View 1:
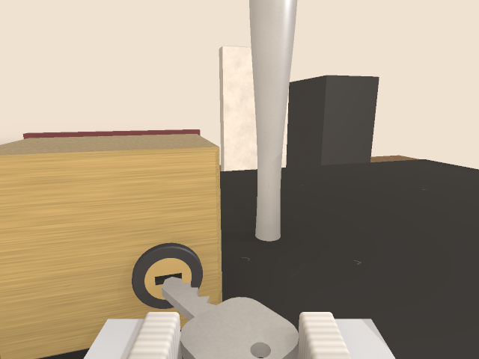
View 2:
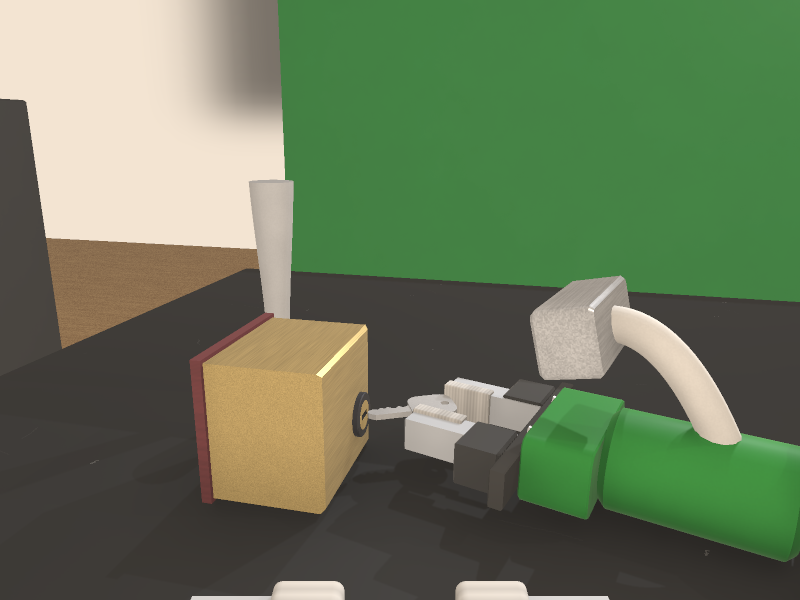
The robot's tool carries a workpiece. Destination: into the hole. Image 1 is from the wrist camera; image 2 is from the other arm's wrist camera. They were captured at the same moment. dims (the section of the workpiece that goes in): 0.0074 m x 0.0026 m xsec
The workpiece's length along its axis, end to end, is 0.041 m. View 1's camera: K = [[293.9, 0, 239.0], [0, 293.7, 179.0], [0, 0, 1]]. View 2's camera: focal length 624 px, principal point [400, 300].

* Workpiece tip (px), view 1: [168, 282]
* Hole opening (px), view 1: [168, 278]
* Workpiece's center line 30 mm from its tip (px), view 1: [238, 339]
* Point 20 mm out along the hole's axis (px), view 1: [173, 326]
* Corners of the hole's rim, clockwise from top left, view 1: [154, 276], [181, 272], [182, 281], [155, 285]
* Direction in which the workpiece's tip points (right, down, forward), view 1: [-0.67, -0.15, 0.73]
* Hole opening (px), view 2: [364, 414]
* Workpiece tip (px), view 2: [368, 414]
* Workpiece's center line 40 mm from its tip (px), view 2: [452, 405]
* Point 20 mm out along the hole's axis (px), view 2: [407, 419]
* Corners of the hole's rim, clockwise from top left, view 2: [366, 408], [366, 413], [361, 421], [361, 415]
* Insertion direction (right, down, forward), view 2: [-0.97, -0.07, 0.22]
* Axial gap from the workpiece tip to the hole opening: 1.8 mm
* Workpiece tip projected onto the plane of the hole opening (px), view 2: [364, 414]
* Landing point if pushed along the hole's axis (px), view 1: [168, 278]
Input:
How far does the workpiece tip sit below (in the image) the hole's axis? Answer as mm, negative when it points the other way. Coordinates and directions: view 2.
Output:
0.0
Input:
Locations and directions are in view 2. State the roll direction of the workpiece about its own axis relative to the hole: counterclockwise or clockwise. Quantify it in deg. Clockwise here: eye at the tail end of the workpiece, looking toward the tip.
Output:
0.0°
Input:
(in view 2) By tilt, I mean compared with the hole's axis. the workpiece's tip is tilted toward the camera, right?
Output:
yes
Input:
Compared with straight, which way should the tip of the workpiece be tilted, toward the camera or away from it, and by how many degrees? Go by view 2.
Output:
Away from the camera, 22.9°
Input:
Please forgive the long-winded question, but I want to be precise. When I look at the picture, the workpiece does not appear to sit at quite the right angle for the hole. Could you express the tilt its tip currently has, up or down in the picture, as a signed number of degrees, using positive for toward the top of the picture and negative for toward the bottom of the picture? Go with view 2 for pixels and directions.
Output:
-12.4°
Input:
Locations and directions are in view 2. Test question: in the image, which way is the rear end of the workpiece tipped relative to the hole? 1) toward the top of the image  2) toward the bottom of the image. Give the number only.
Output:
1
